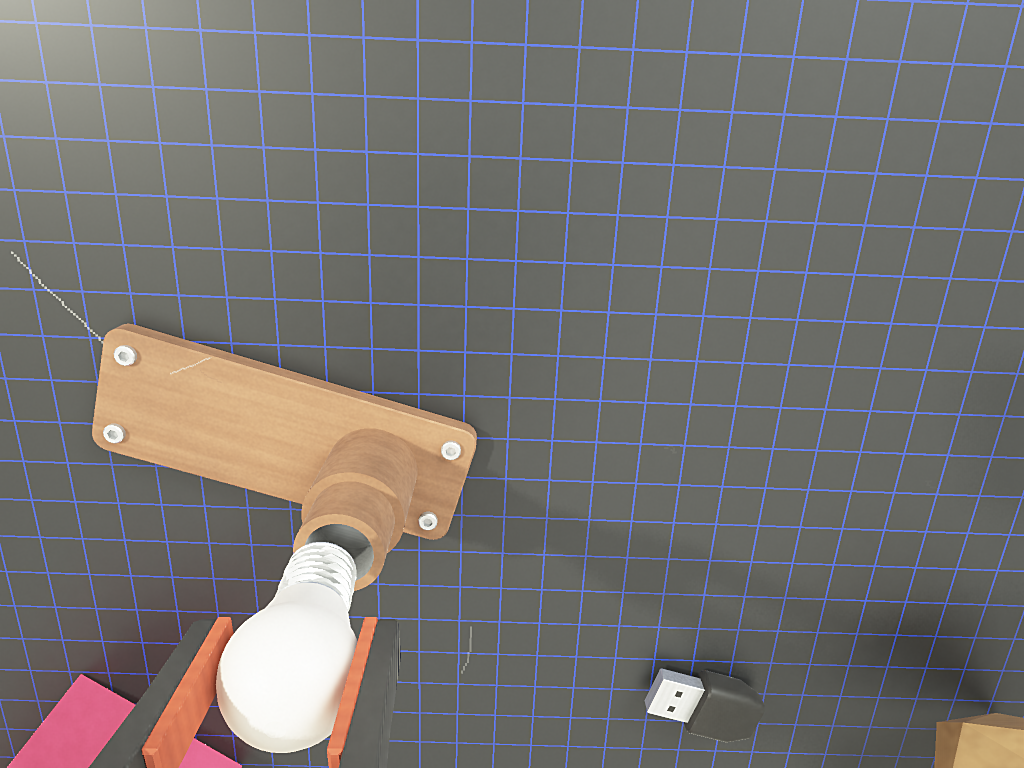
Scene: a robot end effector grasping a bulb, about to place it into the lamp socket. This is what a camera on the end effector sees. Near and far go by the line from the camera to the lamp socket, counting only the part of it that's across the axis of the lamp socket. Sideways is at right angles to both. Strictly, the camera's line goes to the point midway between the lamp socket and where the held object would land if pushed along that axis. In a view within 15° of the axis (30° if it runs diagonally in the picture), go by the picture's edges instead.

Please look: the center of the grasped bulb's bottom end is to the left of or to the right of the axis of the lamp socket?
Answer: left
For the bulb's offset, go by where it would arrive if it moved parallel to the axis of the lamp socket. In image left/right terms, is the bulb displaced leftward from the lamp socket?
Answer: Yes
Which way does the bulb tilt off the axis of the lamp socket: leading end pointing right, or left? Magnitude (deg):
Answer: left, 4°
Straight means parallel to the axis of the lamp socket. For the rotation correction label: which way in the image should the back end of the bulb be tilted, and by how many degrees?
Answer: Left, 4°
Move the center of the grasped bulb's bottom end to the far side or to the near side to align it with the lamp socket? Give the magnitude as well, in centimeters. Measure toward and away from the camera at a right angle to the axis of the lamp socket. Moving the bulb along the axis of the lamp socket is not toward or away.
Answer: far side, 0.40 cm
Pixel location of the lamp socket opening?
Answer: (338, 554)
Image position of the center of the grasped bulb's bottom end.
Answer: (322, 569)
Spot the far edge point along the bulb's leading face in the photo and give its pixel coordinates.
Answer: (312, 595)
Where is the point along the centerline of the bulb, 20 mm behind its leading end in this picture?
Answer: (298, 650)
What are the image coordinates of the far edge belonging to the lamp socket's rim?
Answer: (327, 581)
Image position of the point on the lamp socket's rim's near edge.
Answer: (350, 526)
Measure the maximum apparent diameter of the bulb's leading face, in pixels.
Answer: 68 px
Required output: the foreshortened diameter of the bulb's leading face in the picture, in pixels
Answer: 56 px
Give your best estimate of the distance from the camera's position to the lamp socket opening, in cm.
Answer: 13.9 cm
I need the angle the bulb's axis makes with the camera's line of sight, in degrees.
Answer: 36°
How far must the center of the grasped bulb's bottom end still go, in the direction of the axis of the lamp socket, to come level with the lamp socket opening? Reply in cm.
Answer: 1.13 cm
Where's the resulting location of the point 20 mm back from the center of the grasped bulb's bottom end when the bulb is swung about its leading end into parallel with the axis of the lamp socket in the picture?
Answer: (288, 650)
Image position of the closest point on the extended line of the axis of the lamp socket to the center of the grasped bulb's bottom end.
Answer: (324, 590)
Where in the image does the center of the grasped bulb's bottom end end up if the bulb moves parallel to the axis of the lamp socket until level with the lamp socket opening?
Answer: (337, 534)
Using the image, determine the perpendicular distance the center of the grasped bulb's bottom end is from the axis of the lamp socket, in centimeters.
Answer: 0.44 cm
